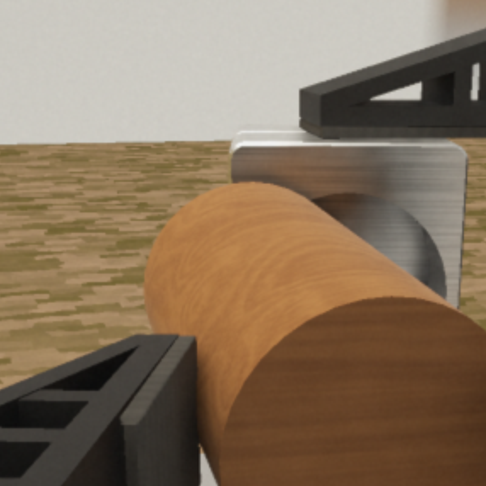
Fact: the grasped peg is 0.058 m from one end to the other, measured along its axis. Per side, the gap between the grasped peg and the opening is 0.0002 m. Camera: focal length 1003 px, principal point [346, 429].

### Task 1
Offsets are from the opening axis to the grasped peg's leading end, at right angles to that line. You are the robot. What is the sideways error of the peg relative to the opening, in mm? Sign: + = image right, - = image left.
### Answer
-14.9 mm
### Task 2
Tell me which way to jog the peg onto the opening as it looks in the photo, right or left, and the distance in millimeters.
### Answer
Right, 14.9 millimeters
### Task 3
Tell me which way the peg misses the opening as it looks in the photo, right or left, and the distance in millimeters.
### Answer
Left, 14.9 millimeters
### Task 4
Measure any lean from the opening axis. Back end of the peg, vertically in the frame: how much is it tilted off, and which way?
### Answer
2°, down
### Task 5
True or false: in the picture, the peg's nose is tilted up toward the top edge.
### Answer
True
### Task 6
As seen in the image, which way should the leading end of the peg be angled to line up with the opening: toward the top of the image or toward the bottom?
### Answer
bottom
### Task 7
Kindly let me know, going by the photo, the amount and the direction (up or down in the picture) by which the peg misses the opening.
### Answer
Up, 2.8 mm
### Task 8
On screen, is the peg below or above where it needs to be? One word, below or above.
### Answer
above
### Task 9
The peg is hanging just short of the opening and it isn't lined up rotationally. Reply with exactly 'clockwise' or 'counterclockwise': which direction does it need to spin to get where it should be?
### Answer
counterclockwise
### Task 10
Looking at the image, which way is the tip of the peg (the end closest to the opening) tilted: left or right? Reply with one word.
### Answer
left
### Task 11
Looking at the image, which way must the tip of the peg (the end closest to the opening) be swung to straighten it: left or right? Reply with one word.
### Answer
right
